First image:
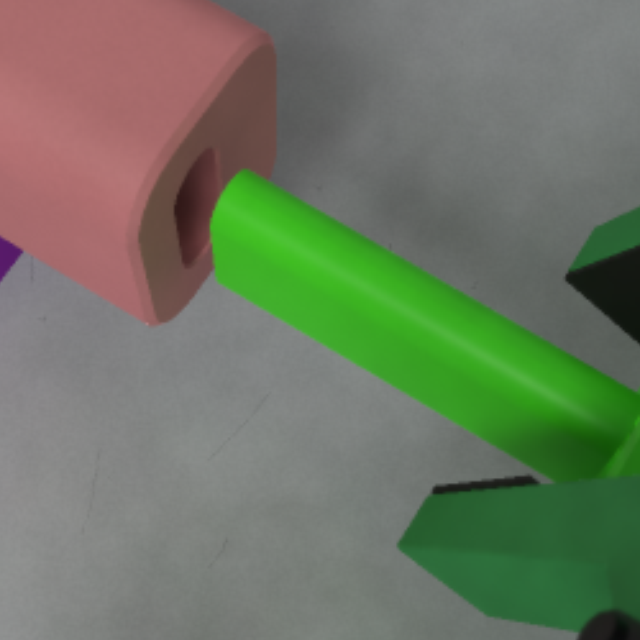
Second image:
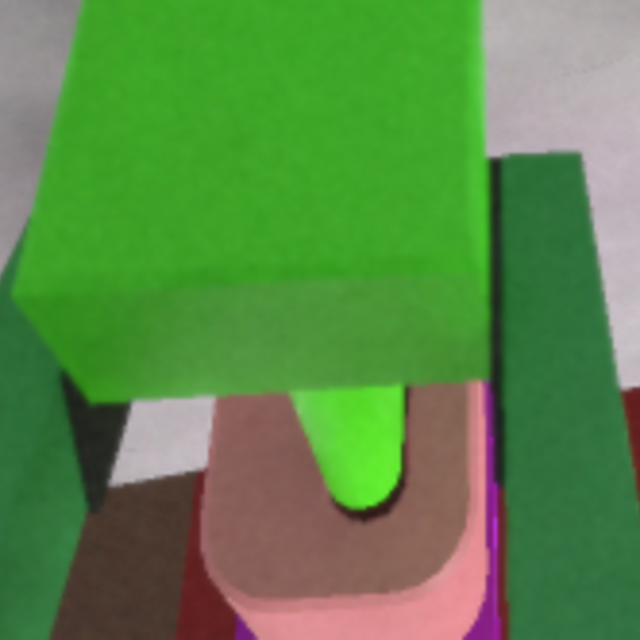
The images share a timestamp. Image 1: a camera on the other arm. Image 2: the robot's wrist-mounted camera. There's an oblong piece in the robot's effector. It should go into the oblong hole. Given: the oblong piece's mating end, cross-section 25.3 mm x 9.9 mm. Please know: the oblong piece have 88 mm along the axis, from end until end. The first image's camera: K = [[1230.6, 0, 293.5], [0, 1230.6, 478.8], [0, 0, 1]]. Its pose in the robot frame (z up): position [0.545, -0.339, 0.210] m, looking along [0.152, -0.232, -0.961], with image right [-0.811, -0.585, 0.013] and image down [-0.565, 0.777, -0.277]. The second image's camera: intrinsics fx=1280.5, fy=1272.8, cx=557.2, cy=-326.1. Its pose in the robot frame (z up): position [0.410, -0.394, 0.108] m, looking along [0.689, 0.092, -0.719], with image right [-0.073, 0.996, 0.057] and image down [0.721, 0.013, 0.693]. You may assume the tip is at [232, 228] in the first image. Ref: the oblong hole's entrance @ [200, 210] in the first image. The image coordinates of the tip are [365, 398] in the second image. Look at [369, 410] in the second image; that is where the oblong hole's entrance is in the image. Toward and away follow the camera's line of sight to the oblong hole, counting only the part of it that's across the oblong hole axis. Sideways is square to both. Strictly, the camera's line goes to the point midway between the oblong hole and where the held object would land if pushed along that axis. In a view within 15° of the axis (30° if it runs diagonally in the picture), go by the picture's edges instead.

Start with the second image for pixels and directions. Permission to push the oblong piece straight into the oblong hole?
Yes. It's lined up and straight, so guide it straight in.
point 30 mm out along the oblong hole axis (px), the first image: [380, 315]
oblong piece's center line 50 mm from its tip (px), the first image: [539, 407]
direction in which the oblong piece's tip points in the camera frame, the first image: [-0.84, -0.52, 0.14]
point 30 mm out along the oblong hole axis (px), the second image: [346, 330]
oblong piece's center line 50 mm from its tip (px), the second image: [322, 246]
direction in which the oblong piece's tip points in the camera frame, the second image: [-0.01, 0.72, 0.70]
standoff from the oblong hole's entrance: 5.4 mm
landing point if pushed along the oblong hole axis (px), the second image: [369, 411]
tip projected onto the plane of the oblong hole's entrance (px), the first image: [200, 210]
